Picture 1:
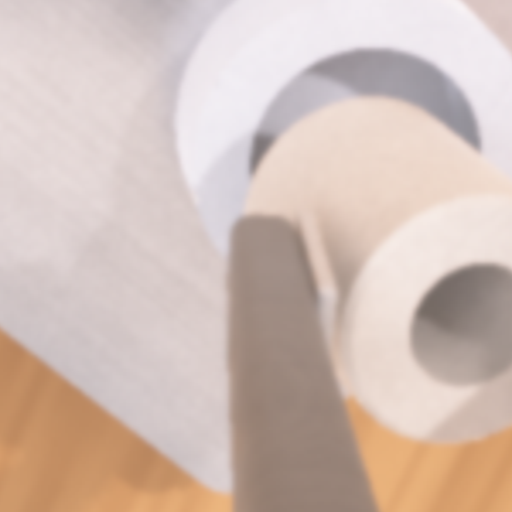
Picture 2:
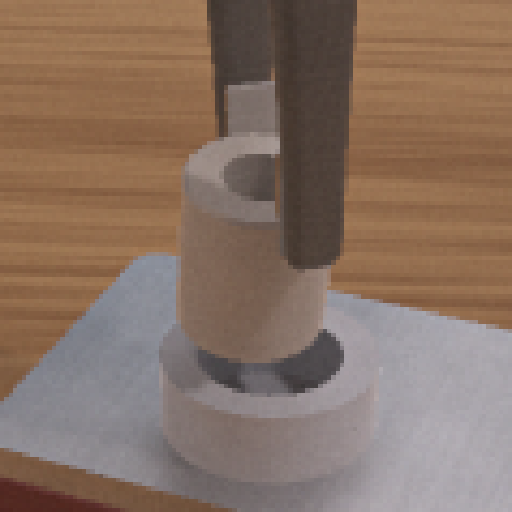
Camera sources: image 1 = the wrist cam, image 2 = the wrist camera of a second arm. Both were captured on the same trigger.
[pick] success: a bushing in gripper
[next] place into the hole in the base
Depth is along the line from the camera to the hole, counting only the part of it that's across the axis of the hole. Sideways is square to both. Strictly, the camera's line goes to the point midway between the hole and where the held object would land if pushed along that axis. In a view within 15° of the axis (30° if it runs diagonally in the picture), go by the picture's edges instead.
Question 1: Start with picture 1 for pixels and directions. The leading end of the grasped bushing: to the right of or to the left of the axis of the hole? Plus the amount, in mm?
Left, 3.5 mm
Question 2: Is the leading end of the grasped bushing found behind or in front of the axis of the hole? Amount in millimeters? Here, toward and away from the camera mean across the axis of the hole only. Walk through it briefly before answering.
Picture 1: leading end at (356, 209), hole at (365, 158)
Picture 2: leading end at (250, 312), hole at (270, 353)
Let g be the gap along the axis, d the offset away from picture 1's camera, and s the offset to the right in picture 1
s ≈ -3.5 mm
In picture 1 it looks 3.9 mm out along the axis: 0.41 g + 0.91 d + 0.02 s = 3.9
In picture 2 it looks 6.6 mm out along the axis: 0.83 g - 0.44 d - 0.34 s = 6.6
Solving: g = 7.1 mm, d = 1.2 mm
Final answer: Behind, 1.2 mm
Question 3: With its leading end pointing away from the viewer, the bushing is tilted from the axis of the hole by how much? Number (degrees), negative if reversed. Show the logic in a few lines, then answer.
If it were straight, the bushing would be seen about 26° from end-on
It's seen about 31° from end-on
Its rear end leans 31 - 26 = 5° away from the viewer, so its leading end points toward the viewer
Final answer: -5
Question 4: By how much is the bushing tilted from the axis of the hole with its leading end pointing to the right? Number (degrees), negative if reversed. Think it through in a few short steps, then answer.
Leading end at (356, 209)
20 mm back along its center line: (437, 290)
If it were straight, that would be at (404, 291)
The difference has a component of 29.3 px to the right
At about 10.93 px/mm, that's 29.3 / 10.93 = 2.7 mm
Its rear end leans asin(2.7 / 20) = 8° that way, so its leading end points to the left
Final answer: -8
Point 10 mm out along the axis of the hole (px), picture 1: (387, 193)
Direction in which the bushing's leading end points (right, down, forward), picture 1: [-0.21, -0.32, 0.92]
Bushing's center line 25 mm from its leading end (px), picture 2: (260, 190)
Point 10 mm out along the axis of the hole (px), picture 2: (271, 302)
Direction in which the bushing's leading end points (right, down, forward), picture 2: [-0.07, 0.69, 0.72]
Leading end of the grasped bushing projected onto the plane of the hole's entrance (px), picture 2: (249, 348)
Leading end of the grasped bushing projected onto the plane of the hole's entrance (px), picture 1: (342, 184)
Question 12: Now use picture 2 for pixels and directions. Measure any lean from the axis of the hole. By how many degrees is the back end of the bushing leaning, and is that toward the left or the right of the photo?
3°, toward the right.
